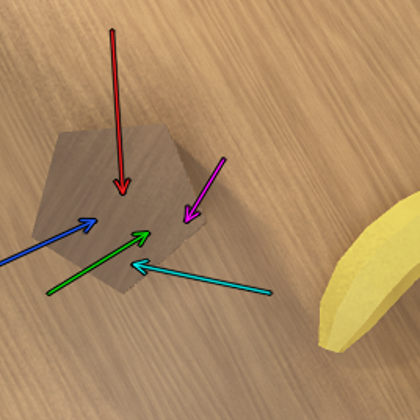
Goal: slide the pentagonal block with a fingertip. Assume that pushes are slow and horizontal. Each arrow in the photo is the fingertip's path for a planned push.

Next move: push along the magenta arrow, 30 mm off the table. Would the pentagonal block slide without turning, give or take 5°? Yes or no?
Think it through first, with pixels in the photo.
The push goes from [223, 159] to [186, 220].
In the photo, it goes mostly down.
The center of mass is at [124, 202].
The push's line passes right of the center of mass.
Pushing down, right of the center of mass, turns it clockwise.
Answer: No
